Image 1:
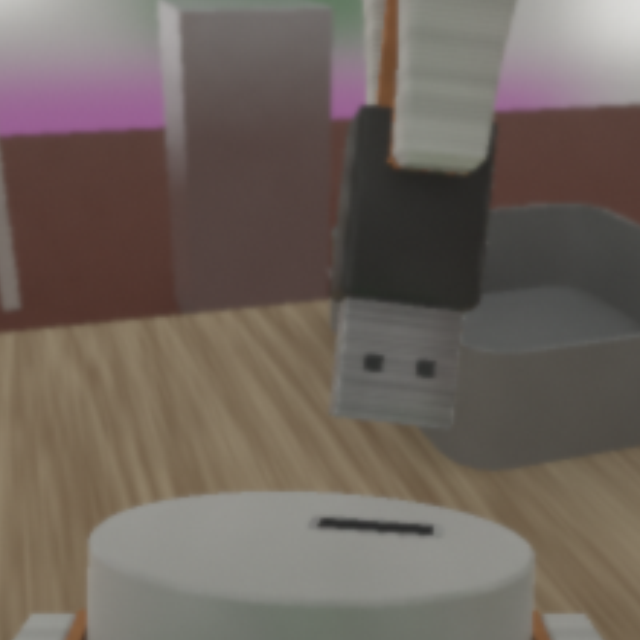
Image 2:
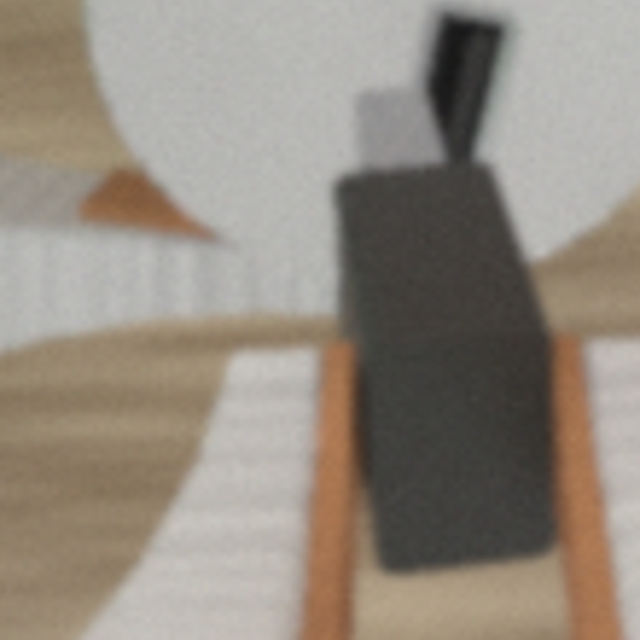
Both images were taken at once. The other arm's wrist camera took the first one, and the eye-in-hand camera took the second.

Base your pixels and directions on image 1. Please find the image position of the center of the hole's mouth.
(375, 526)
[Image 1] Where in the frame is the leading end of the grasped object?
(389, 422)
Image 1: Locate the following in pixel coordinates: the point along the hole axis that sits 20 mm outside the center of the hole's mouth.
(383, 340)
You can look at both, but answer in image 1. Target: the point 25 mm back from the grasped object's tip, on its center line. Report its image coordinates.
(414, 178)
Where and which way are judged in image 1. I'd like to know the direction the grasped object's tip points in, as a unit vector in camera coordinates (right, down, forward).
[-0.11, 0.99, -0.02]
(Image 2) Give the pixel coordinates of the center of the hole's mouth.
(455, 96)
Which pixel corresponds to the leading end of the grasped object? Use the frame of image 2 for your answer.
(391, 169)
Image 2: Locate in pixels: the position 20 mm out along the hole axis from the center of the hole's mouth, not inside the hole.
(475, 219)
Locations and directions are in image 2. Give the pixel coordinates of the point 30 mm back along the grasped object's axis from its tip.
(463, 451)
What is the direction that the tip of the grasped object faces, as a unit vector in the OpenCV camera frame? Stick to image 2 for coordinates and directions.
[-0.15, -0.34, 0.93]
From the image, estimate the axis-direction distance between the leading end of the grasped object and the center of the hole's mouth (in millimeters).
11.9 mm
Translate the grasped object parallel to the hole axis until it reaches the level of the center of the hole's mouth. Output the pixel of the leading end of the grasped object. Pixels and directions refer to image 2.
(387, 100)
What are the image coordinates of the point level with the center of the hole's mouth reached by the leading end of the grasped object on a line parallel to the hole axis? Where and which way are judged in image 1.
(384, 537)
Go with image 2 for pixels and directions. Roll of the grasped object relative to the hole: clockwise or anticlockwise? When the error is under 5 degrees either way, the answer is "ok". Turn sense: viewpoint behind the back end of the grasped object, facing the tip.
anticlockwise
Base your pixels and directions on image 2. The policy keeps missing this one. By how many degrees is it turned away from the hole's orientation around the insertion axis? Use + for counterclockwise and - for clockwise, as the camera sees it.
14°
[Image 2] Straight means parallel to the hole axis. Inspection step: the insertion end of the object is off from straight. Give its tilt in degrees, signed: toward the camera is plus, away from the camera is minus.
5°
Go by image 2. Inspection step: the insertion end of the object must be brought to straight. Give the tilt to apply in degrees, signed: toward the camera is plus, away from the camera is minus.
-5°
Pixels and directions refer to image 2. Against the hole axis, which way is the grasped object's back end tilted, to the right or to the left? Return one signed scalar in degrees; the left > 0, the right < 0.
-5
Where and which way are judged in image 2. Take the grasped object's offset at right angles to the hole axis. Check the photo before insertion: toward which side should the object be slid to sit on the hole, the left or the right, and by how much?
The right, 4.9 mm
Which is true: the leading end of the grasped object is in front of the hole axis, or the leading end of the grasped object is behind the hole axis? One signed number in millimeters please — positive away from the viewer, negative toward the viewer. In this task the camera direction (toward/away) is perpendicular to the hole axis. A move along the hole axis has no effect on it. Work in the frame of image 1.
-4.8
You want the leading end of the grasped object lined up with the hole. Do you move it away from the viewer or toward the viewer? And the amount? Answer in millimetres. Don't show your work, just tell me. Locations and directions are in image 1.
away, 4.8 mm
